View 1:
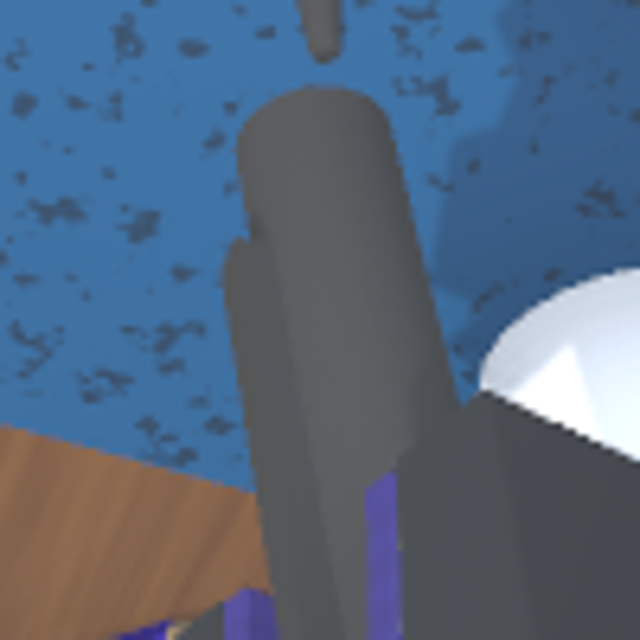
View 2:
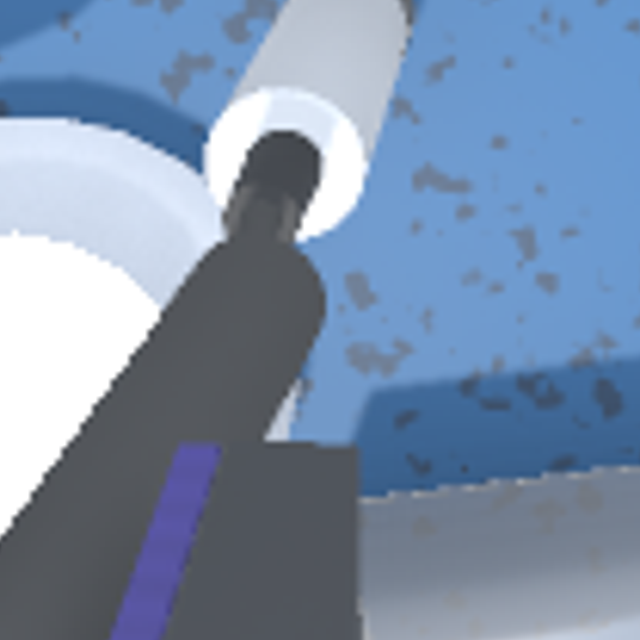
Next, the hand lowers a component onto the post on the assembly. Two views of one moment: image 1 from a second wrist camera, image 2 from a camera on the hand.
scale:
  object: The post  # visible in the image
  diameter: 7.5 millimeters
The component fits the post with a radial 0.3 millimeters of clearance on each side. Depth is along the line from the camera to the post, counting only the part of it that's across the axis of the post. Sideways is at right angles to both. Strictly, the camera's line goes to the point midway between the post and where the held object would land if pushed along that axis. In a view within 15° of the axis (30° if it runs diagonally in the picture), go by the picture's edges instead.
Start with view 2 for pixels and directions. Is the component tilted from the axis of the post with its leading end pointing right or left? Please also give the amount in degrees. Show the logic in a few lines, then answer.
Leading end at [257, 298]
30 mm back along its center line: [132, 505]
If it were straight, that would be at [170, 517]
The difference has a component of 39.9 px left
At about 16.46 px/mm, that's 39.9 / 16.46 = 2.4 mm
Its tail end leans asin(2.4 / 30) = 5° that way, so its leading end points right
So: 5 deg right
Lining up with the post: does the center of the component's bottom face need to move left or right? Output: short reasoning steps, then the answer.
Leading end at [257, 298], post at [243, 260]
Gap along the axis ≈ 6.7 mm
Pushed straight on, it lands at [272, 262]
Its miss has a component of 27.6 px right
Scale that way ≈ 12.31 px/mm
Offset = 27.6 / 12.31 = 2.2 mm
So: Left
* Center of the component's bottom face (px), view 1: [313, 143]
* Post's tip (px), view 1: [325, 51]
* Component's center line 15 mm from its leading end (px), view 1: [348, 307]
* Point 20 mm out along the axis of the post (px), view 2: [190, 381]
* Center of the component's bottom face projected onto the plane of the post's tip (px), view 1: [305, 72]
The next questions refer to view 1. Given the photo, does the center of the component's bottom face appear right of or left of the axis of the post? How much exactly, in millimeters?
1.6 mm left
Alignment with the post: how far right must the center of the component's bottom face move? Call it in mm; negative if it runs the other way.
1.6
